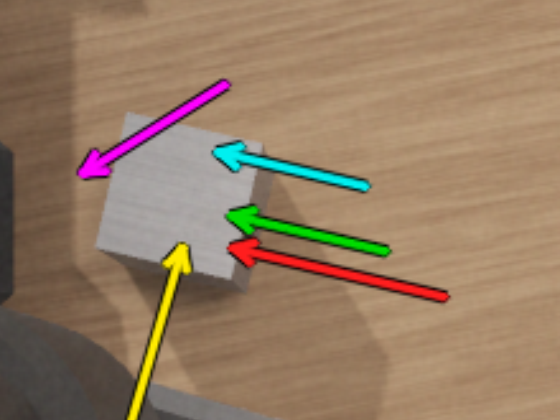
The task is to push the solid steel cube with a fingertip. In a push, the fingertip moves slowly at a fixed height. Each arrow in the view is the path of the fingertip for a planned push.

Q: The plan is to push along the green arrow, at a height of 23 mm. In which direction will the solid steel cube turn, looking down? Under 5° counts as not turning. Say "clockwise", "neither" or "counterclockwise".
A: neither
